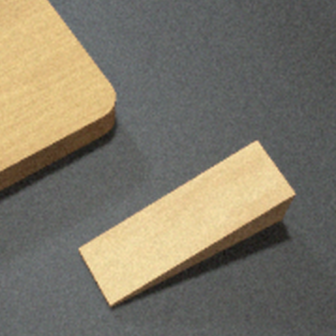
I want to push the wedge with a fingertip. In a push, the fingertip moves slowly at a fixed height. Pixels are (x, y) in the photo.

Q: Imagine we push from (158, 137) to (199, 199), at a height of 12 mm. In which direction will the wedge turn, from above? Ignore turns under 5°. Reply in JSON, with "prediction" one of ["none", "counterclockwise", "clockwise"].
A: {"prediction": "none"}
